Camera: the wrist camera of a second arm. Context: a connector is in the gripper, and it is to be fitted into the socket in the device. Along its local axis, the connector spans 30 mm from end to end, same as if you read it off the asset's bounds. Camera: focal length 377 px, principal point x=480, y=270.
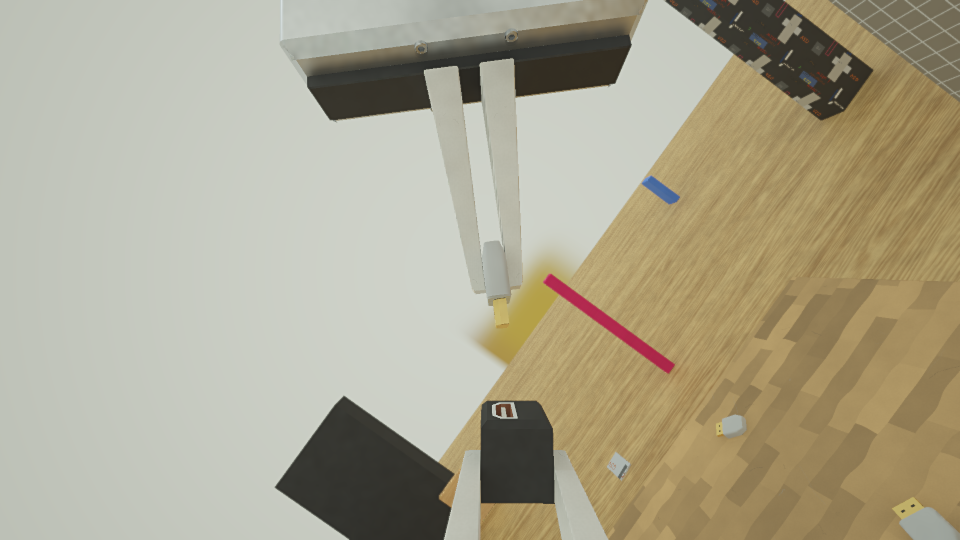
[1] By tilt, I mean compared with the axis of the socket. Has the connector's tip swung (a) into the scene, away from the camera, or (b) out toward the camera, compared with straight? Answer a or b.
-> b

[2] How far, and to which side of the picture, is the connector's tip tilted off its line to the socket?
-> 7° to the right

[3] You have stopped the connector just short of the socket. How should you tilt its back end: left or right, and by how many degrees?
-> Right, 7°

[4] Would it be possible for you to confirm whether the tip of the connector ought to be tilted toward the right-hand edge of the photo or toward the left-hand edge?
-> It ought to be tilted toward the left-hand edge.

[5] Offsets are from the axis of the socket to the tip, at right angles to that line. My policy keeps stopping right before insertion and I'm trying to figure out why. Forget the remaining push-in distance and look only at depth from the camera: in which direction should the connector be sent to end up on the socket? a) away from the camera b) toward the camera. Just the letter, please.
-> b

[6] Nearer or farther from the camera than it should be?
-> farther
